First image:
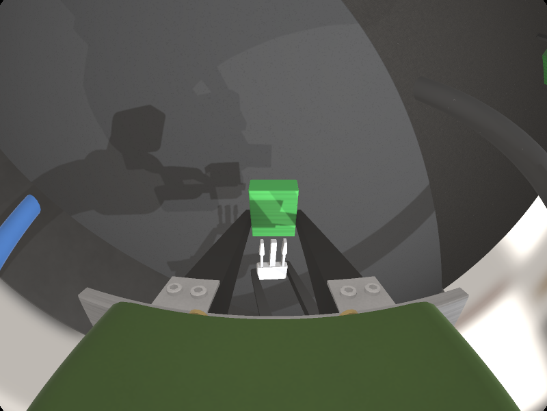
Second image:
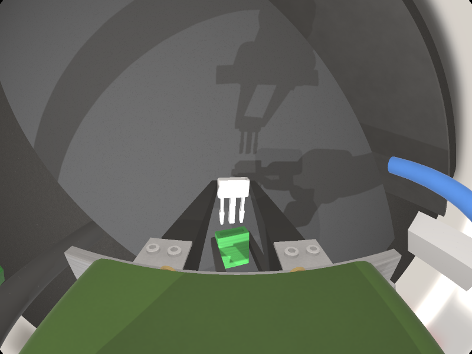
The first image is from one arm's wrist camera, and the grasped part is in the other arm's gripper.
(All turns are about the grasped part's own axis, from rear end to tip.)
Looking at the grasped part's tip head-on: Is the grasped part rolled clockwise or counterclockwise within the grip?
Clockwise
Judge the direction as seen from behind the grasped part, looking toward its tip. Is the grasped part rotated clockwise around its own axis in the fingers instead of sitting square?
No
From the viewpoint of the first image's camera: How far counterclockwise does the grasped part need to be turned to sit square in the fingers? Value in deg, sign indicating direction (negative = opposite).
12.6
